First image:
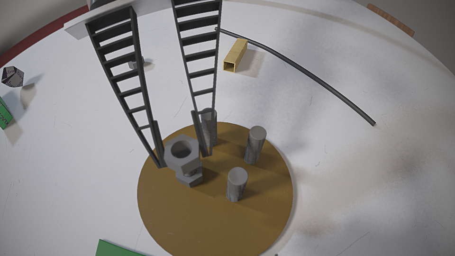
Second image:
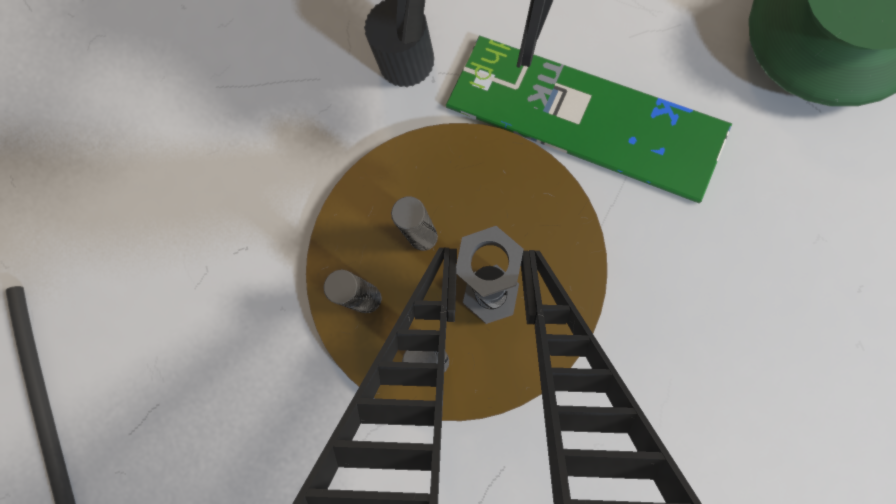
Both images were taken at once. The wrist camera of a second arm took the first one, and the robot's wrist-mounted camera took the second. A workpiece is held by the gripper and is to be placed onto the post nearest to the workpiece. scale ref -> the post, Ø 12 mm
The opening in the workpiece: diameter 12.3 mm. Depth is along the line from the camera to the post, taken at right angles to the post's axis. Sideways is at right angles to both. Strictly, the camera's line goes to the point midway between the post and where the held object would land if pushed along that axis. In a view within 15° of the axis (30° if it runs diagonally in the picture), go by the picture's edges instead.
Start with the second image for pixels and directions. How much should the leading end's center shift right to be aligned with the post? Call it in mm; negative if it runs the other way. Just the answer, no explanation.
-0.3
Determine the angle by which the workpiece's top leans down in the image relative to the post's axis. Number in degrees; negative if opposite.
+5
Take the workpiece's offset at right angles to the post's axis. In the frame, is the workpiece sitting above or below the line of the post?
Above
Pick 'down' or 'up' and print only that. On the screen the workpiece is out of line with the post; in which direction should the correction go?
down
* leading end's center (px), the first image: (184, 158)
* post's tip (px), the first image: (183, 151)
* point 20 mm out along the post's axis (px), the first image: (177, 132)
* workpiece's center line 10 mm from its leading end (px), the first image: (181, 149)
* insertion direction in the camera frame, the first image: [-0.04, 0.59, 0.80]
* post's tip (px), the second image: (489, 282)
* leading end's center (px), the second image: (489, 263)
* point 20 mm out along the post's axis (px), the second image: (487, 273)
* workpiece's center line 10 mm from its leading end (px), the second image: (489, 260)
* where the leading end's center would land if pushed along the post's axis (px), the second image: (489, 264)
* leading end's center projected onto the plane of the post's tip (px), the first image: (184, 159)
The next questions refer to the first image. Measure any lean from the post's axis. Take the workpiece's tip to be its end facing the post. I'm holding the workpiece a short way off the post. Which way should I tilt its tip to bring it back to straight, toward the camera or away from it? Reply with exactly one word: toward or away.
away
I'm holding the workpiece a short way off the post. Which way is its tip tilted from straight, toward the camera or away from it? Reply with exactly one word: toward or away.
toward
